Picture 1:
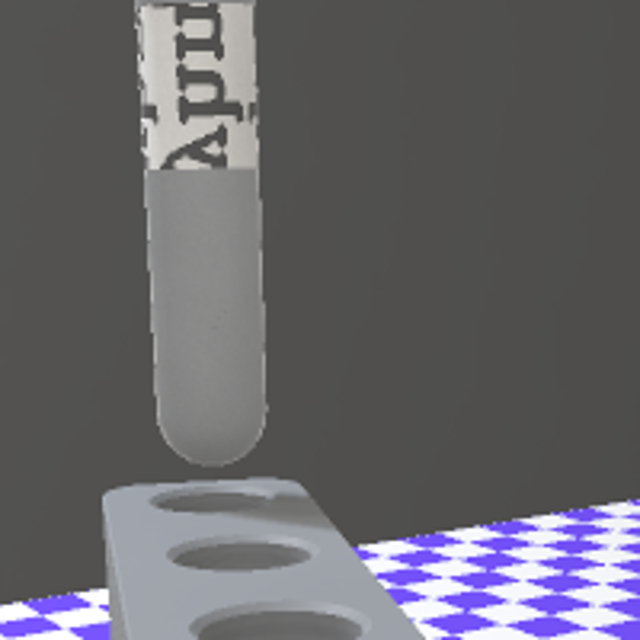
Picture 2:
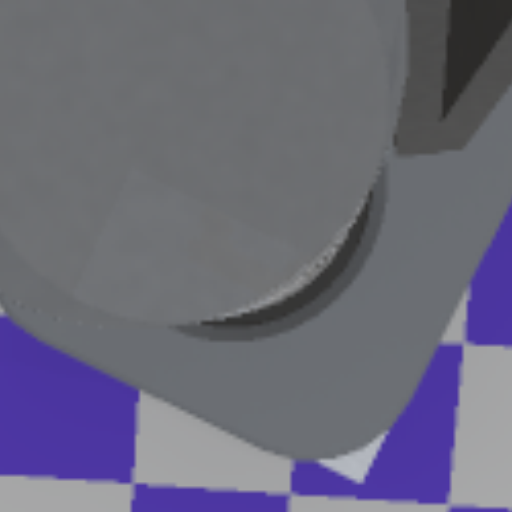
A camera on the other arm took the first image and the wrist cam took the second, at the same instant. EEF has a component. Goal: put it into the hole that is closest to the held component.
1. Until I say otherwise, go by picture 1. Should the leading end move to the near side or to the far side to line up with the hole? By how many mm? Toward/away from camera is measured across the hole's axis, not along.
far side, 0.1 mm

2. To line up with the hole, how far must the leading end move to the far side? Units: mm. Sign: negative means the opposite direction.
+0.1

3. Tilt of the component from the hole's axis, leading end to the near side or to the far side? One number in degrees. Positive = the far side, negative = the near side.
0

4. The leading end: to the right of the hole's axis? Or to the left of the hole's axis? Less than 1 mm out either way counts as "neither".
neither

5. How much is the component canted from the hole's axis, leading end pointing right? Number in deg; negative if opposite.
0
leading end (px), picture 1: (214, 464)
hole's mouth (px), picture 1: (215, 498)
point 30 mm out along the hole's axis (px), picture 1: (208, 331)
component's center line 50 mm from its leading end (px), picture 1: (202, 175)
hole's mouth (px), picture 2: (233, 186)
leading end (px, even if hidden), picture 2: (230, 181)
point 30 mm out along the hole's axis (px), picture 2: (218, 166)
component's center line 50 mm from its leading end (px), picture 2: (200, 141)
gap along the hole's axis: 6.4 mm
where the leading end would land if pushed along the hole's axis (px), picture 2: (233, 185)
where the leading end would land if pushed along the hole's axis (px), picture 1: (215, 498)
